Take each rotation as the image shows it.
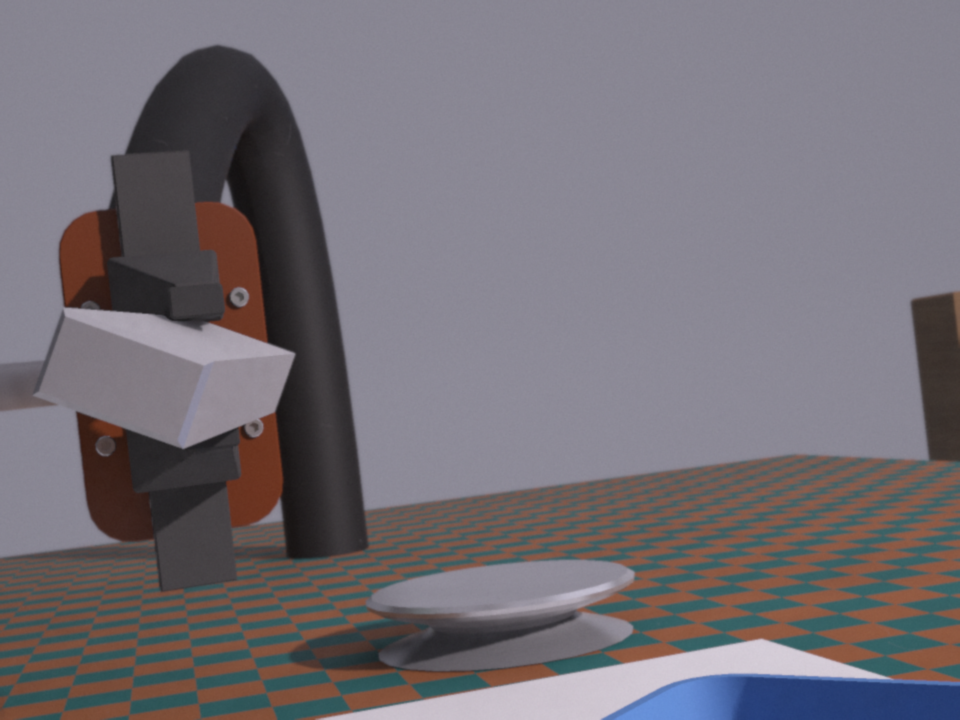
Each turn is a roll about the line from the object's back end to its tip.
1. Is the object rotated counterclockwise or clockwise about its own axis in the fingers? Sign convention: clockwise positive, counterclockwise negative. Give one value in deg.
+26
